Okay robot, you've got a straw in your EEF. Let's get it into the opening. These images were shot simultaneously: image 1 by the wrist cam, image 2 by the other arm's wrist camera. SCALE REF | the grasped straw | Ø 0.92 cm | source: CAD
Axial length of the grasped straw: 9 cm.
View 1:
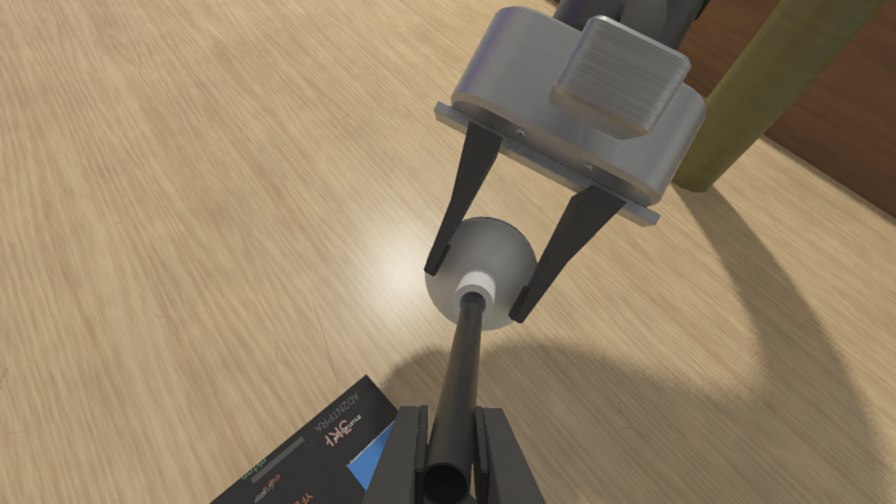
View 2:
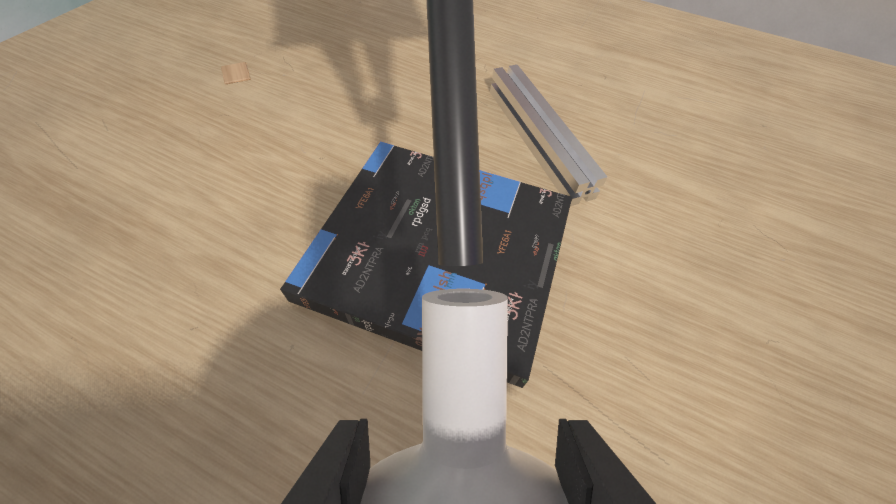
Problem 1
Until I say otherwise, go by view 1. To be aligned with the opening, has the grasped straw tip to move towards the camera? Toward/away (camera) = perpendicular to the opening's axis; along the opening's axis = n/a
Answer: yes

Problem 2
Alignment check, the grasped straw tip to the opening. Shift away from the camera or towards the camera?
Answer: towards

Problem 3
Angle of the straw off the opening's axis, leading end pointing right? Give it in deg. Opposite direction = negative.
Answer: -2

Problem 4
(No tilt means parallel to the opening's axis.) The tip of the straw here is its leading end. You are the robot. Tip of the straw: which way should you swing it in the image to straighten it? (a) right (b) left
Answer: a

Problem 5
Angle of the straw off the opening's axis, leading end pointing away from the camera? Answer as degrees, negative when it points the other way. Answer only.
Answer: -1
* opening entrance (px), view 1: (472, 304)
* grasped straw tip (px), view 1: (471, 313)
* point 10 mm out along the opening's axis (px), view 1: (470, 311)
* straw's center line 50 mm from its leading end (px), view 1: (461, 375)
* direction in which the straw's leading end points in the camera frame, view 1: [0.11, -0.18, 0.98]
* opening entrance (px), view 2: (464, 296)
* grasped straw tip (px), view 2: (460, 263)
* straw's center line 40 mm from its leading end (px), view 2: (452, 63)
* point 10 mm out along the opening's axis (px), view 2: (464, 247)
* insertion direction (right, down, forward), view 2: [0.00, 1.00, 0.08]
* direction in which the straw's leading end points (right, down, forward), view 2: [0.04, 1.00, 0.07]
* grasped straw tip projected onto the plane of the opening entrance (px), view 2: (460, 295)
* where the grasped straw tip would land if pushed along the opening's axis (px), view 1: (472, 308)
